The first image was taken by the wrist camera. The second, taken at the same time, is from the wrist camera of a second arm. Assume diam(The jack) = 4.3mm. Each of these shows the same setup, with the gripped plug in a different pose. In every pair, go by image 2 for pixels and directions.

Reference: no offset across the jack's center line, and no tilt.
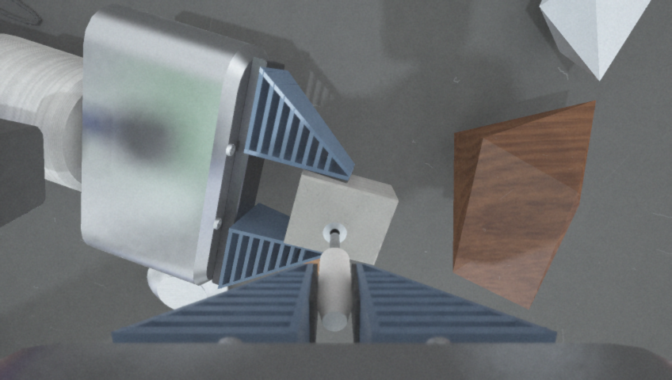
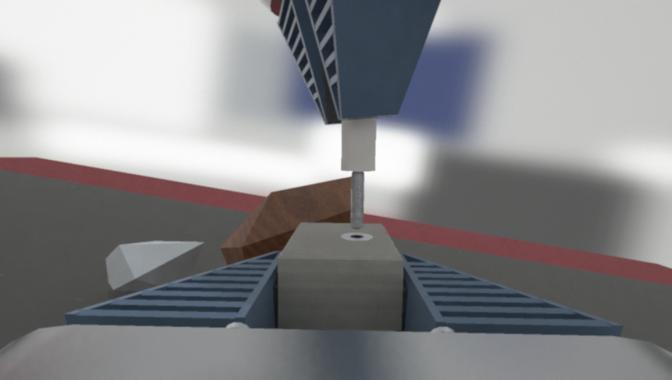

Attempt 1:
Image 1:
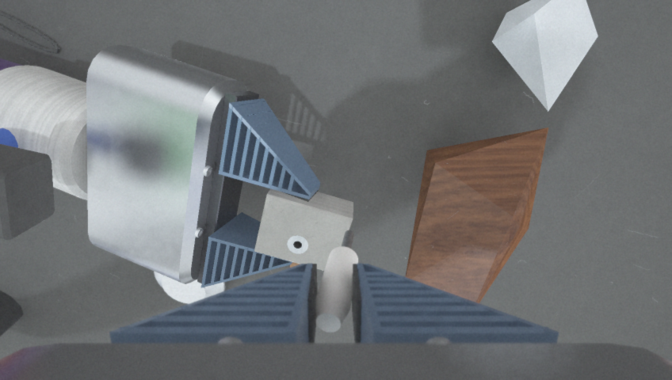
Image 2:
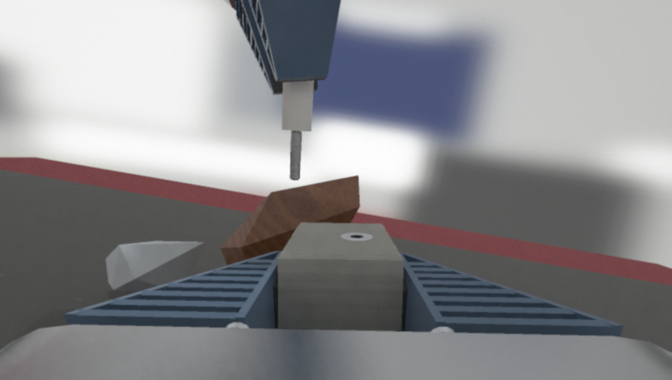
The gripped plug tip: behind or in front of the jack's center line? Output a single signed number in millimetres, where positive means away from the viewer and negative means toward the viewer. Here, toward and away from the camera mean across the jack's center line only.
21
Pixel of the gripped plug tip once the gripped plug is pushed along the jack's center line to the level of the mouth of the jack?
[294, 222]

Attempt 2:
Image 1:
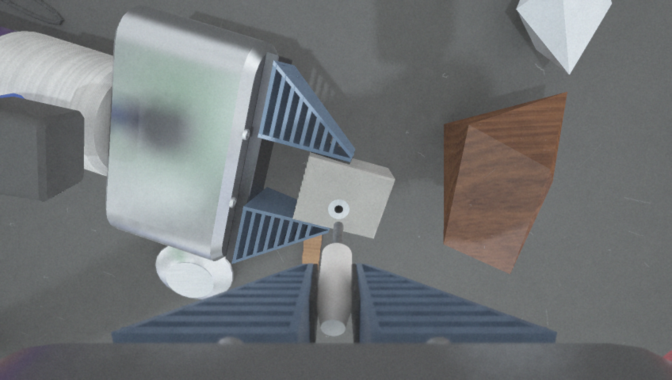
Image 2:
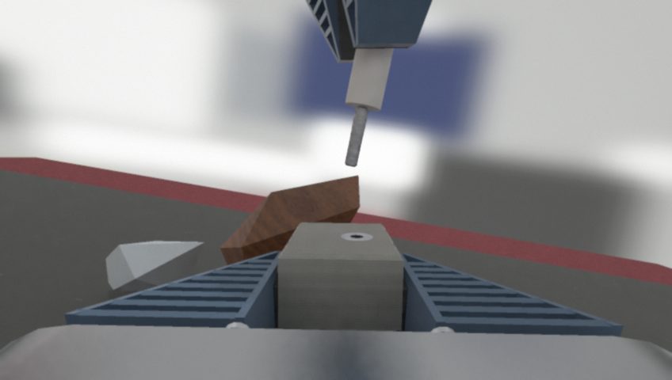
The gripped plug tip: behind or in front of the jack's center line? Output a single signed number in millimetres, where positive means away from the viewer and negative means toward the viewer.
-2
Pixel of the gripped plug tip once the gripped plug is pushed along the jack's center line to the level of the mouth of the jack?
[349, 237]

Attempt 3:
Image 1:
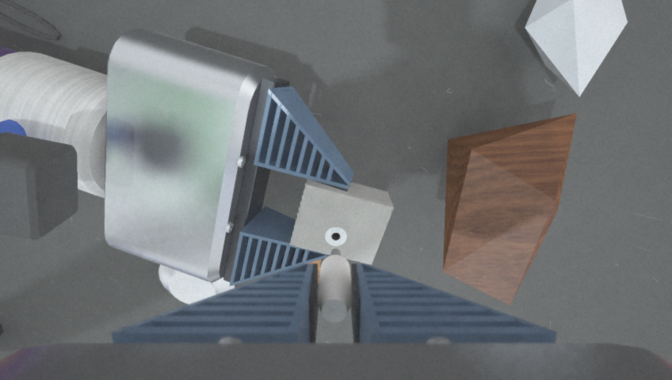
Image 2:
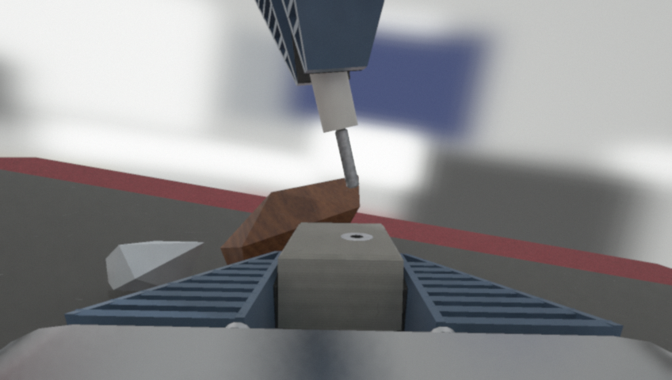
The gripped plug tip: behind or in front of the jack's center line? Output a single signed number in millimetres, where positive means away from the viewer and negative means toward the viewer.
-1
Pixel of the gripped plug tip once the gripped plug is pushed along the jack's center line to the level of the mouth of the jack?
[352, 237]
